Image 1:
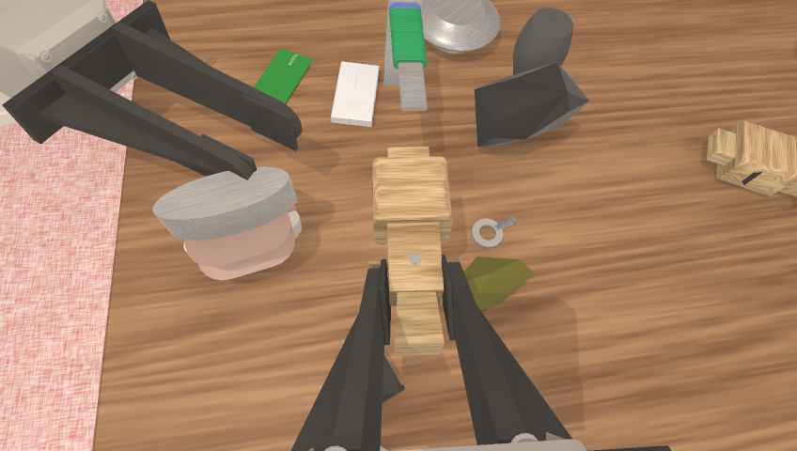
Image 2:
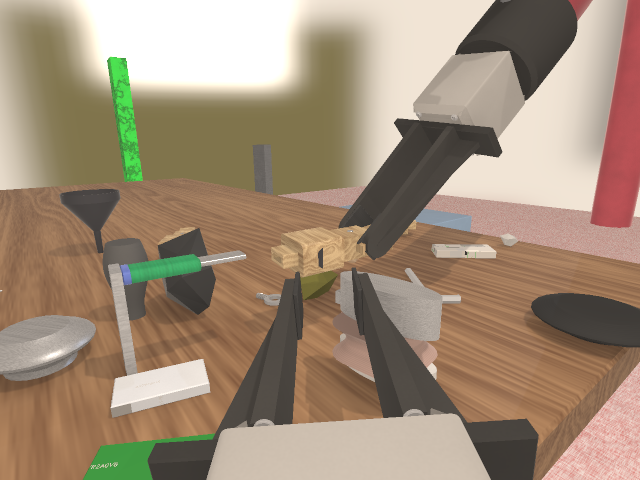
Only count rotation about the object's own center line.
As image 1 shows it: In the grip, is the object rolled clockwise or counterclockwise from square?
Clockwise

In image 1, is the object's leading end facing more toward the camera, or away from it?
Away
